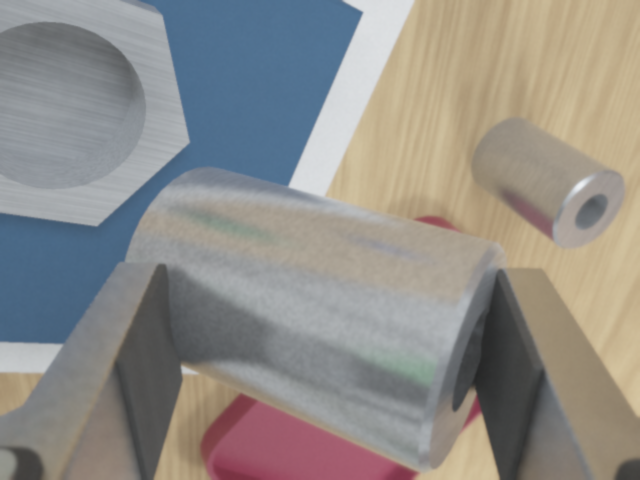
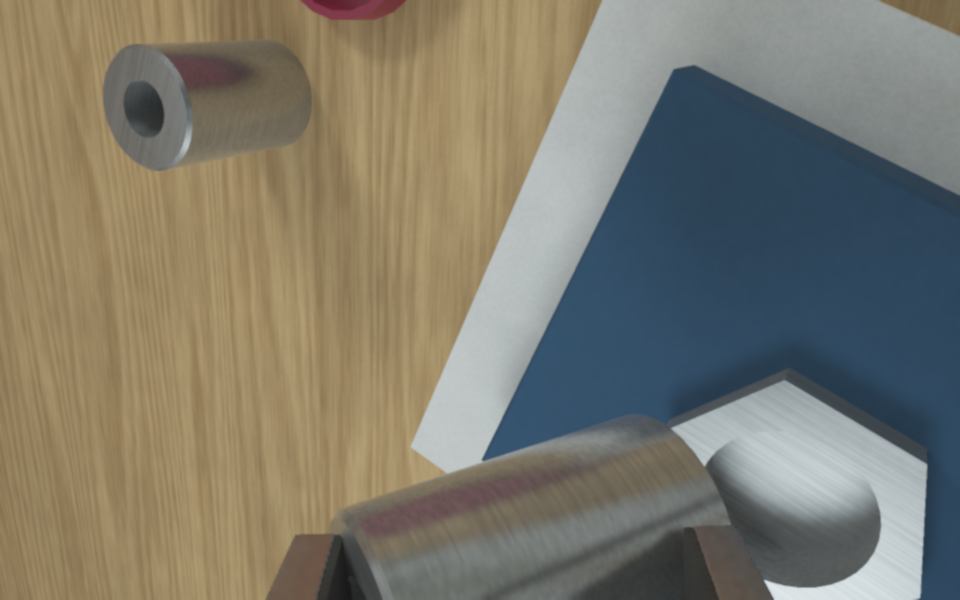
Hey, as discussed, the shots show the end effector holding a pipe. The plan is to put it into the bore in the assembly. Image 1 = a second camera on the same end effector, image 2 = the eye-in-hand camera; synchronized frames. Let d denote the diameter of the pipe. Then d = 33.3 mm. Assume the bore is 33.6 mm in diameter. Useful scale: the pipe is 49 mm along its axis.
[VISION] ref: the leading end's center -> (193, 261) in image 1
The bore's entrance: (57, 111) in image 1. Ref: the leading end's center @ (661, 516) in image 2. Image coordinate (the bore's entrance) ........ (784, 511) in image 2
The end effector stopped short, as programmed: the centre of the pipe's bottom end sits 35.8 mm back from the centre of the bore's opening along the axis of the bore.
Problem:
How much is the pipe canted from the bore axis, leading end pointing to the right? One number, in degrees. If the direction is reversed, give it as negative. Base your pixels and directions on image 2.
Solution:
33
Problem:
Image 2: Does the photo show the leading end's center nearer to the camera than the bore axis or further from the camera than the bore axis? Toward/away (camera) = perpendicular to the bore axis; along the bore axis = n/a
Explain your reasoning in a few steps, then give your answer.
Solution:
Image 2: leading end at (661, 516), bore at (784, 511)
Image 1: leading end at (193, 261), bore at (57, 111)
Let g be the gap along the axis, d the offset away from image 2's camera, and s the offset to the right in image 2
s ≈ -18.2 mm
In image 2 it looks 7.3 mm out along the axis: 0.52 g + 0.85 d + 0.09 s = 7.3
In image 1 it looks 29.1 mm out along the axis: 0.38 g - 0.88 d - 0.29 s = 29.1
Solving: g = 36.0 mm, d = -11.5 mm
Answer: nearer
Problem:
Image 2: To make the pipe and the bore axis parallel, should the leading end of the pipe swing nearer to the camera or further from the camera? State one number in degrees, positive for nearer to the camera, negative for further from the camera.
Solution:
-13
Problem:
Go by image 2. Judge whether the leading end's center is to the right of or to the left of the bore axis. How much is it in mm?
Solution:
18.2 mm left
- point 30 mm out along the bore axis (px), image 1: (80, 183)
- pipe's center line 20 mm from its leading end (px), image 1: (291, 296)
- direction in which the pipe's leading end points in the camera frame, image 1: [-0.87, -0.26, 0.42]
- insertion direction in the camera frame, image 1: [-0.43, -0.53, 0.73]
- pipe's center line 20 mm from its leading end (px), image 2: (554, 558)
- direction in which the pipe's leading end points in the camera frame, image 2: [0.89, -0.21, 0.42]
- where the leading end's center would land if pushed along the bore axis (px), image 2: (712, 422)
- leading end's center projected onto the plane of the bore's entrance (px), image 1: (146, 169)
